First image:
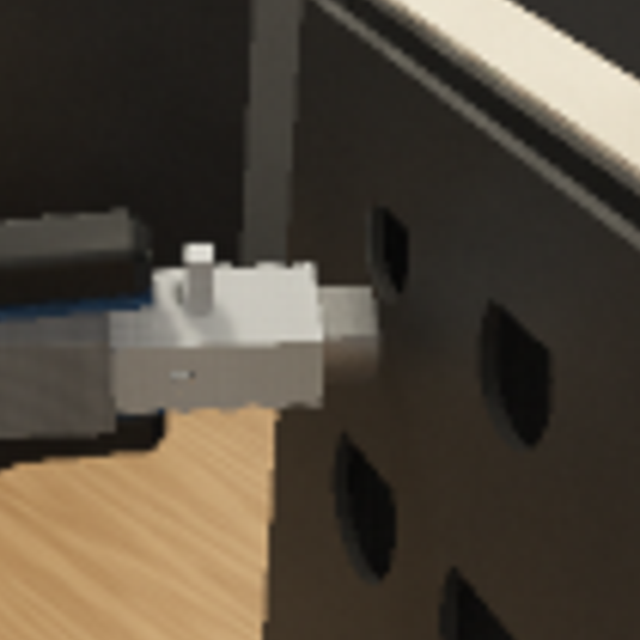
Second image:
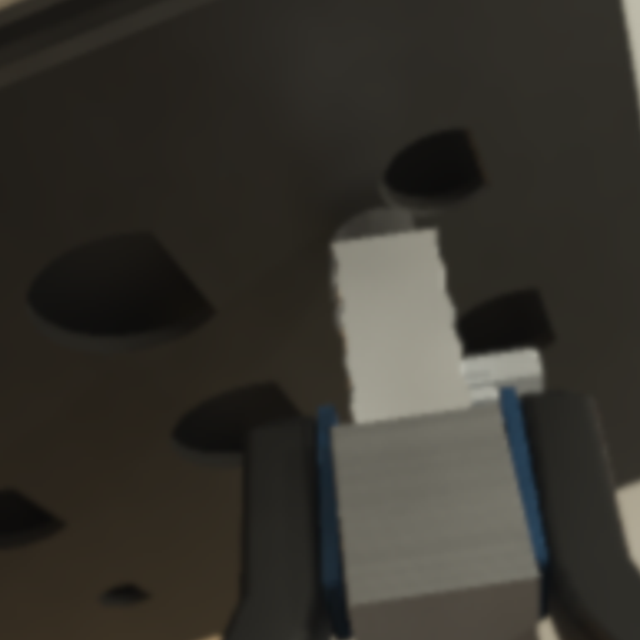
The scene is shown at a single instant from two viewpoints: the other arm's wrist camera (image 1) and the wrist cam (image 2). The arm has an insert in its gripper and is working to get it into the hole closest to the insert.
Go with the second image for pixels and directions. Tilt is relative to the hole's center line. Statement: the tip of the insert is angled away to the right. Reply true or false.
true

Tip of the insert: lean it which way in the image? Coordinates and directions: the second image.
Left

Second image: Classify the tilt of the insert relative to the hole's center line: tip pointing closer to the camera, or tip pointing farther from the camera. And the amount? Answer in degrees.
15 degrees farther

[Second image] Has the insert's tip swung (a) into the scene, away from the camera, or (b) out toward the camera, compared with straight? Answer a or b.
a

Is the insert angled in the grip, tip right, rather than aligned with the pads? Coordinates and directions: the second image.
no

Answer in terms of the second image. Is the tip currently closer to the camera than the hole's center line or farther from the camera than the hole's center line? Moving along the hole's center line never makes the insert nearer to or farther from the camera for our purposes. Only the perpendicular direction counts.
farther

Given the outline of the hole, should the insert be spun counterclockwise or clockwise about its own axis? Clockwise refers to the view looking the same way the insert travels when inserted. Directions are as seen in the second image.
counterclockwise

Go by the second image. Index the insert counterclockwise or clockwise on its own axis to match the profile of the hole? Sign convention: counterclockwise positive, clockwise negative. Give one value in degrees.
+14

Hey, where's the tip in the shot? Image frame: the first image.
(374, 331)

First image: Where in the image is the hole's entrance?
(386, 245)

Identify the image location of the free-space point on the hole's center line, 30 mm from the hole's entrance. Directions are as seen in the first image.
(138, 267)

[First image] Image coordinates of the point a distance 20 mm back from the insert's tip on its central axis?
(202, 338)

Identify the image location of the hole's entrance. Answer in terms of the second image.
(442, 173)

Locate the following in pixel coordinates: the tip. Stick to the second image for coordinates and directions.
(383, 249)

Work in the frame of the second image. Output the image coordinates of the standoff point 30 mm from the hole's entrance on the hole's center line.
(535, 432)

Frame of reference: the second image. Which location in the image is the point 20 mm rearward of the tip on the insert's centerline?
(406, 390)

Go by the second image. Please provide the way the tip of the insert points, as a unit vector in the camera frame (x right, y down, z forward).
[-0.13, -0.67, 0.73]

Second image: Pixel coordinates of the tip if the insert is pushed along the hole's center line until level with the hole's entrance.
(376, 228)

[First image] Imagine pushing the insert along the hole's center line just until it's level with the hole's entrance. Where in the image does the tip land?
(395, 329)

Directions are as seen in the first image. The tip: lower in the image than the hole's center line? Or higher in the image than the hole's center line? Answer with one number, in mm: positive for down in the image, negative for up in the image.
+9.7

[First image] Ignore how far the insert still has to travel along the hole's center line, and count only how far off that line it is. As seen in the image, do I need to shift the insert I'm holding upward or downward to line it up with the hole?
upward
